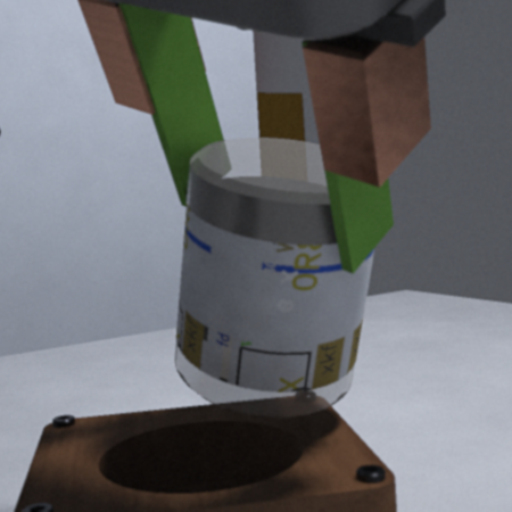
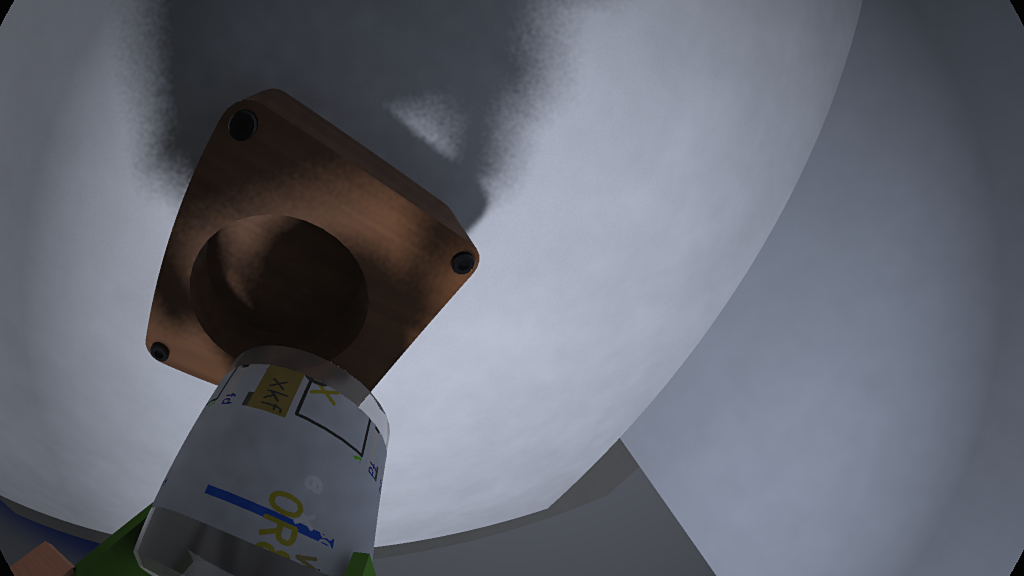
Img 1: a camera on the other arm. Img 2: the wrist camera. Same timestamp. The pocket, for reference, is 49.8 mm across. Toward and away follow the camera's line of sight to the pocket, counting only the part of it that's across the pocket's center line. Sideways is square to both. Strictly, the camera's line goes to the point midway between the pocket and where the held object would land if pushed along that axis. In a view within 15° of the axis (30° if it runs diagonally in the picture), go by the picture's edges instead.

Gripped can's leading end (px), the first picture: [263, 369]
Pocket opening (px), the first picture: [201, 452]
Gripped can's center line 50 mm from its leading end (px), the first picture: [284, 195]
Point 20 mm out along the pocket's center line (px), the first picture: [196, 371]
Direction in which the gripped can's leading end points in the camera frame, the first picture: [-0.10, 0.94, 0.31]
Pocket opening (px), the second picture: [277, 304]
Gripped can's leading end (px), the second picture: [307, 410]
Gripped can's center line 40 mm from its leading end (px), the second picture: [262, 542]
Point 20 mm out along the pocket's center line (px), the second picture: [270, 361]
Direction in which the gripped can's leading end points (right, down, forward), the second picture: [-0.10, -0.48, 0.87]
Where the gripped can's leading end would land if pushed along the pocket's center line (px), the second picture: [306, 371]
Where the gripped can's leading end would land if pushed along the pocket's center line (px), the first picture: [266, 423]

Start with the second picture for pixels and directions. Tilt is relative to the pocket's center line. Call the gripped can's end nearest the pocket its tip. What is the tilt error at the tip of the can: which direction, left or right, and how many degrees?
Right, 20°

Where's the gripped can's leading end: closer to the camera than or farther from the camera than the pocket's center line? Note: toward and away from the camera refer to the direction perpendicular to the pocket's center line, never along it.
Farther

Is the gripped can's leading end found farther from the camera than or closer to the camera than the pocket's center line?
Farther

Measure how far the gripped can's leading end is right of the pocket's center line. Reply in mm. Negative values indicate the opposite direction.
+10

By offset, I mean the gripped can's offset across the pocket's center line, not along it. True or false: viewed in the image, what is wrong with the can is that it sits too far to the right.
True

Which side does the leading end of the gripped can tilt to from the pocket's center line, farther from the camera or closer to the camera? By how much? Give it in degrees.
Farther, 1 degree

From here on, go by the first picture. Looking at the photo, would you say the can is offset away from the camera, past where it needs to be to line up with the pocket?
Yes
